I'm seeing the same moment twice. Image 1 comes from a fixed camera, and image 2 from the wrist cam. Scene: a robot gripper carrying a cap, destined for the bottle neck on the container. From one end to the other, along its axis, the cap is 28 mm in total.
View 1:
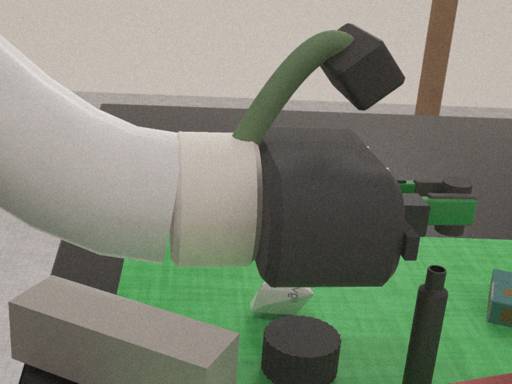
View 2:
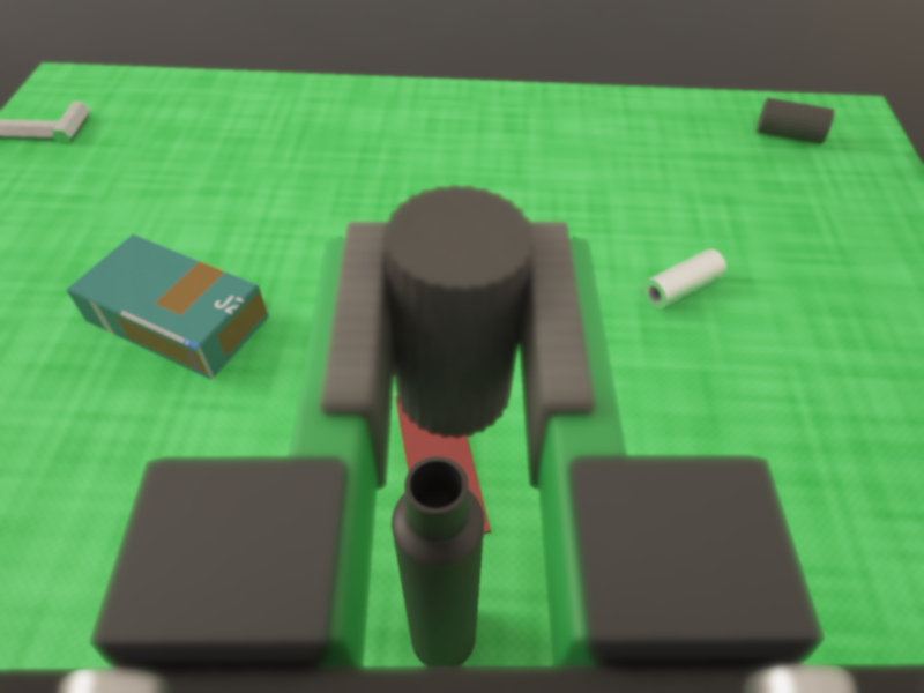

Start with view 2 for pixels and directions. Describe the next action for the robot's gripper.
Shift the cap 2.9 mm left and 1.2 mm towards the camera. Then push it straight on.
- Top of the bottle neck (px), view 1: [437, 269]
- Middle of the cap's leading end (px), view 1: [448, 230]
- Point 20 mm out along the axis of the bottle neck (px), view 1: [443, 236]
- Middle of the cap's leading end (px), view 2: [453, 388]
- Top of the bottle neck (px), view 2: [436, 484]
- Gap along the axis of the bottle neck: 24.7 mm
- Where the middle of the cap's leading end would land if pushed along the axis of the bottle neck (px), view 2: [453, 476]
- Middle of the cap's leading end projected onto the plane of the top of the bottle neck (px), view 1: [441, 271]
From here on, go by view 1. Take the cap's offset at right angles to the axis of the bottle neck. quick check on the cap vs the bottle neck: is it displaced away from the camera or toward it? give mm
toward the camera, 2.0 mm
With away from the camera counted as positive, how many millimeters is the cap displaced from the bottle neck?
-2.0 mm
